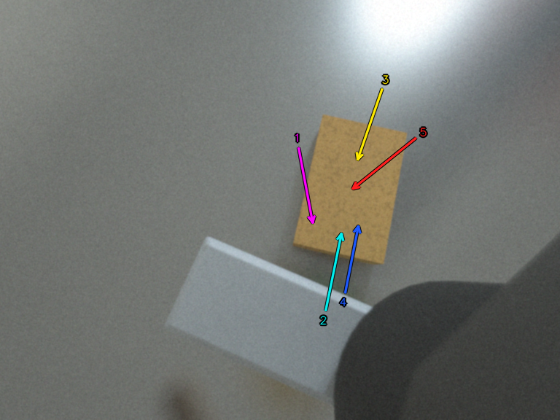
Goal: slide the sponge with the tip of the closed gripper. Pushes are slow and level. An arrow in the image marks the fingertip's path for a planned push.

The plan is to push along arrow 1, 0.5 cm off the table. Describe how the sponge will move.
It slides, and turns counterclockwise by about 10° (seen from above).
